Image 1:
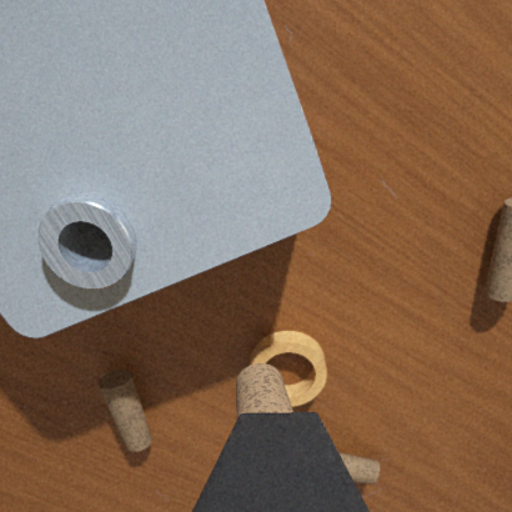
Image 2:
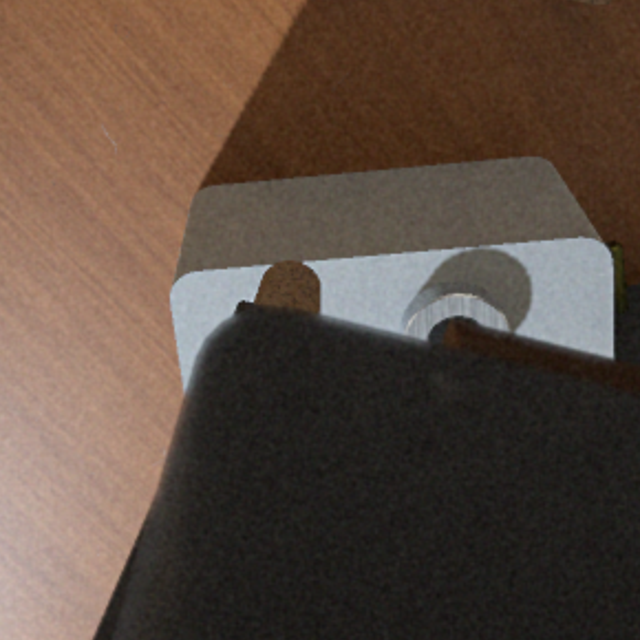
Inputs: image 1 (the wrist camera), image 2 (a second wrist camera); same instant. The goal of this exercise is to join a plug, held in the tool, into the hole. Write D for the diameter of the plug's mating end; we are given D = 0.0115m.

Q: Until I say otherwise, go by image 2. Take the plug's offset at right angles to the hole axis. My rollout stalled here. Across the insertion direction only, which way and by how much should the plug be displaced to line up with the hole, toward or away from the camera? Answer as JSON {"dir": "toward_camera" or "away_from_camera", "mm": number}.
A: {"dir": "away_from_camera", "mm": 34.4}

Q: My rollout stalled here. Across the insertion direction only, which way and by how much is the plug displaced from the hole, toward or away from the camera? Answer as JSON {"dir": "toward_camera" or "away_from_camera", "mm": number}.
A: {"dir": "toward_camera", "mm": 34.4}

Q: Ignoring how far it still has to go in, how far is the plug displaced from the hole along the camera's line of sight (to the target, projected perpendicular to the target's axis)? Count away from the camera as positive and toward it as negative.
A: -34.4 mm

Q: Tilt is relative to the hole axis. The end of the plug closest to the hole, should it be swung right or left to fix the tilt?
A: It should be swung left.

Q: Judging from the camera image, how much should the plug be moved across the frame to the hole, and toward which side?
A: 28.1 mm toward the right
